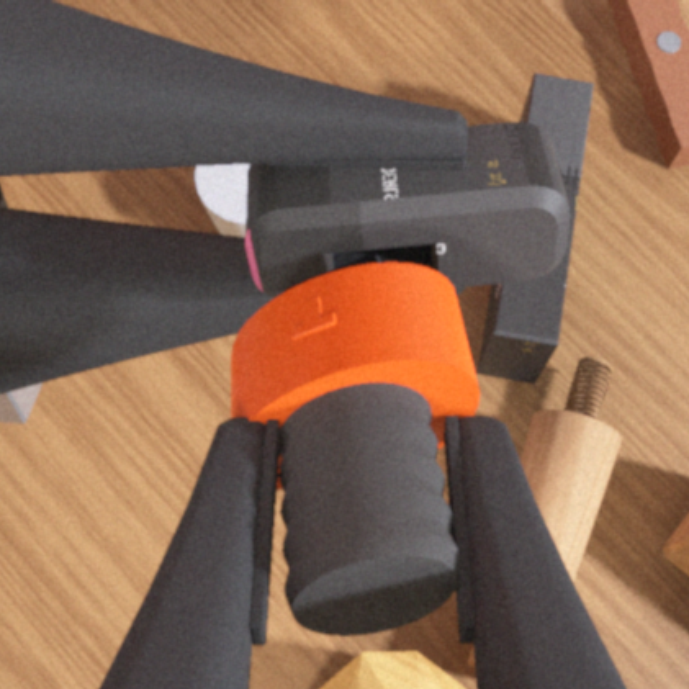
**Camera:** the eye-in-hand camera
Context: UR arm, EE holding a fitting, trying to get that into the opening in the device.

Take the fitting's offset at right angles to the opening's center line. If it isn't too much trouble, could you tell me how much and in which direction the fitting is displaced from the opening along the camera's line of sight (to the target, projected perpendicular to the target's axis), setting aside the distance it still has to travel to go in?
1 mm toward the camera

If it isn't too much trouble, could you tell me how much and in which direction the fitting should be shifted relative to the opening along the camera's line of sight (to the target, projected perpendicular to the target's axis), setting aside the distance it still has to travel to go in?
1 mm away from the camera

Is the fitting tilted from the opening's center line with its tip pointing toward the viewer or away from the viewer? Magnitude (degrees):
5° away

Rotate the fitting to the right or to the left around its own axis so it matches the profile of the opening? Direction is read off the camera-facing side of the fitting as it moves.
Right

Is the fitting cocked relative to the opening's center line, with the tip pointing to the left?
Yes

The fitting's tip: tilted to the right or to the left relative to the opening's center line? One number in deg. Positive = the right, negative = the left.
-3

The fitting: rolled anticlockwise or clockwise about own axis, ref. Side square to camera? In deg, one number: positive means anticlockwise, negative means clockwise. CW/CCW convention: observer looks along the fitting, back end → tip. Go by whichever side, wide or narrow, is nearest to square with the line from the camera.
20

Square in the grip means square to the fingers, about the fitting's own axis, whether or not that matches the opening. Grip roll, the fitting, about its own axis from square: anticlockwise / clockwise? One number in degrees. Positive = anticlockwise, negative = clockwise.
24

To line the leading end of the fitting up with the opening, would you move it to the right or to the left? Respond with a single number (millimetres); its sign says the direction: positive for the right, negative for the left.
7

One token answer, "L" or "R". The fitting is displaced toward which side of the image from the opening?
L
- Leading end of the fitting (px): [336, 281]
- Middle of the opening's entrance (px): [382, 264]
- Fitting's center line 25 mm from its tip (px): [352, 414]
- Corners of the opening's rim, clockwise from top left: [330, 257], [432, 247], [433, 272], [334, 281]
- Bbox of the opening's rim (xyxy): [330, 247, 433, 281]
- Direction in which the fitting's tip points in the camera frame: [-0.11, -0.73, 0.67]
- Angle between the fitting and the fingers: 5°
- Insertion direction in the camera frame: [-0.06, -0.79, 0.60]
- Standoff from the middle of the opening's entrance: 4 mm
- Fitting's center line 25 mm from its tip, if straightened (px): [343, 428]
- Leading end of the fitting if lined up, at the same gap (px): [384, 284]
